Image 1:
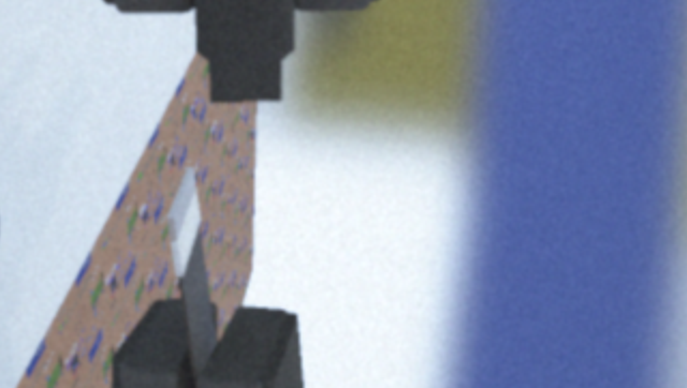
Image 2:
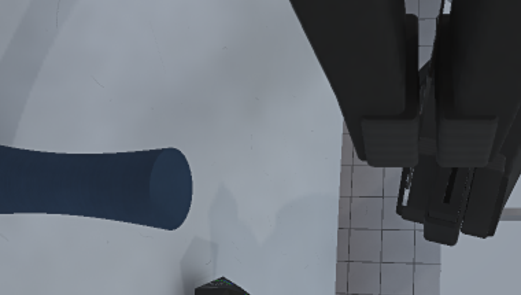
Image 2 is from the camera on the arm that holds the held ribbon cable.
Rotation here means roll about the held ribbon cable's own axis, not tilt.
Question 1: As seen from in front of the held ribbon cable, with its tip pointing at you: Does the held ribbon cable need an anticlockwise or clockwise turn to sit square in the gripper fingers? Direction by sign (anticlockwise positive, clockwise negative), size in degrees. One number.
-9
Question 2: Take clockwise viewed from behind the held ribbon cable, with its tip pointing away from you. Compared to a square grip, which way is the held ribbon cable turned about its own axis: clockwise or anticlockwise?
clockwise
